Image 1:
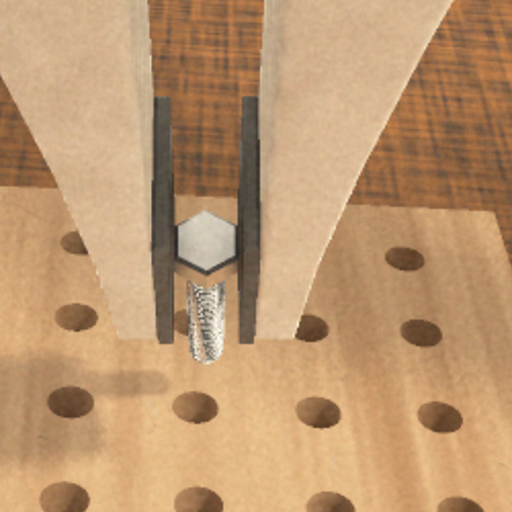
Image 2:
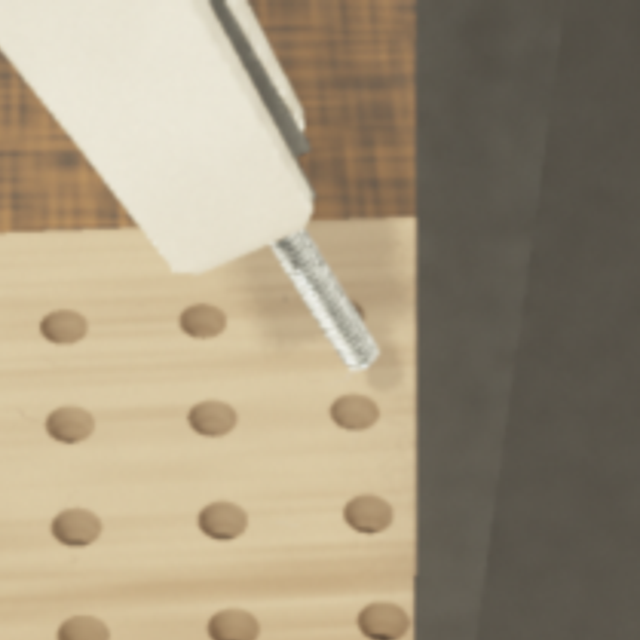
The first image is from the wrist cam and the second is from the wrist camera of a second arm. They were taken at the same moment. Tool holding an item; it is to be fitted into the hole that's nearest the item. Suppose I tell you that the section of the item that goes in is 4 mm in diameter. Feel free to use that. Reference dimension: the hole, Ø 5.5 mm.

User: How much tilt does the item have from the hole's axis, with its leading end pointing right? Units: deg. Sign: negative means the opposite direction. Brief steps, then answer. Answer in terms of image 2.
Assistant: Leading end at (362, 357)
10 mm back along its center line: (323, 293)
If it were straight, that would be at (368, 289)
The difference has a component of 45.1 px left
At about 9.58 px/mm, that's 45.1 / 9.58 = 4.7 mm
Its top leans asin(4.7 / 10) = 28° that way, so its leading end points right
Final answer: 28

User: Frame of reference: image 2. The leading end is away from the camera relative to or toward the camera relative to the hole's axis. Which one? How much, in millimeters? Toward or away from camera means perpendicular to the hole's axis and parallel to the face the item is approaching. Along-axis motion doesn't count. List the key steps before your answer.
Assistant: Image 2: leading end at (362, 357), hole at (354, 412)
Image 1: leading end at (206, 348), hole at (195, 407)
Let g be the gap along the axis, d the offset away from image 2's camera, and s the offset to the right in image 2
s ≈ 0.3 mm
In image 2 it looks 5.8 mm out along the axis: 0.68 g + 0.73 d = 5.8
In image 1 it looks 0.5 mm across the axis (right is positive): -1.0 d + 0.08 s = 0.5
Solving: g = 9.0 mm, d = -0.5 mm
Final answer: Toward, 0.5 mm
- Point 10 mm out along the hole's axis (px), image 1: (202, 343)
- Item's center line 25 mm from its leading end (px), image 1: (206, 255)
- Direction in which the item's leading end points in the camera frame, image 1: [0.00, 0.39, 0.92]
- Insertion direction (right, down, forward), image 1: [-0.08, 0.77, 0.63]
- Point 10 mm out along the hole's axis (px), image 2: (360, 347)
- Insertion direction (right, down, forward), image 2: [-0.01, 0.55, 0.84]
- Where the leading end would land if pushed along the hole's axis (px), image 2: (356, 415)
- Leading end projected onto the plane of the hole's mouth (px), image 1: (199, 406)
